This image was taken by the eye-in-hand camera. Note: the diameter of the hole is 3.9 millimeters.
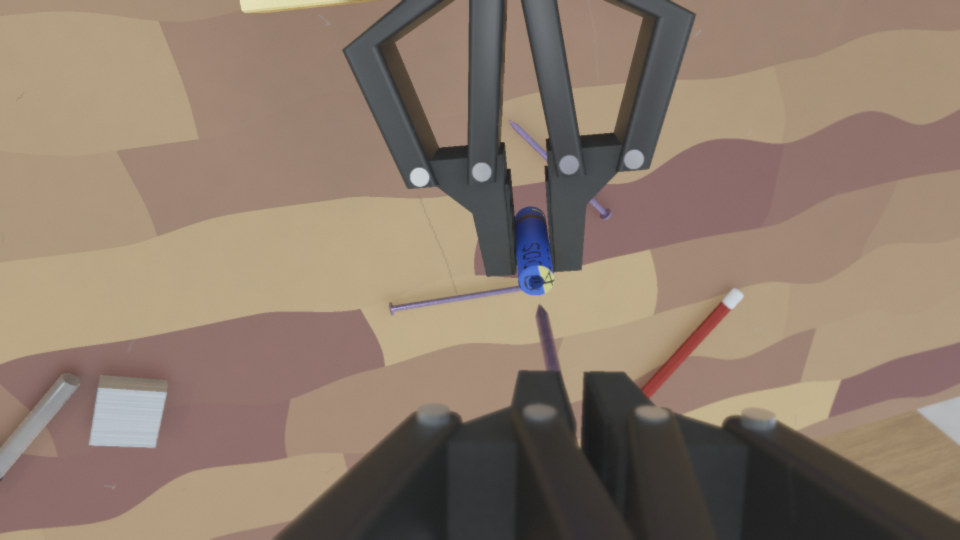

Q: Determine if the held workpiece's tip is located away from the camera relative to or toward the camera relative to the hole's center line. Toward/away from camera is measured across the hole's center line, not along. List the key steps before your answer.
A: Leading end at [539, 304], hole at [536, 281]
Gap along the axis ≈ 10.7 mm
Pushed straight in, it lands at [536, 278]
Its miss has a component of 3.3 px toward the camera
Scale that way ≈ 3.47 px/mm
Offset = 3.3 / 3.47 = 1.0 mm
So: Toward
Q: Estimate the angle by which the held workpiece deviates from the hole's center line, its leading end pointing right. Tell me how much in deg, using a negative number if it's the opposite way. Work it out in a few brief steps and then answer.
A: Leading end at [539, 304]
10 mm back along its center line: [545, 331]
If it were straight, that would be at [542, 331]
The difference has a component of 3.0 px right
At about 4.66 px/mm, that's 3.0 / 4.66 = 0.6 mm
Its back end leans asin(0.6 / 10) = 3° that way, so its leading end points left
So: -3
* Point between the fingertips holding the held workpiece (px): [570, 420]
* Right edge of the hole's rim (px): [544, 281]
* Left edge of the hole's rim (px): [528, 282]
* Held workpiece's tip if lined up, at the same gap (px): [538, 307]
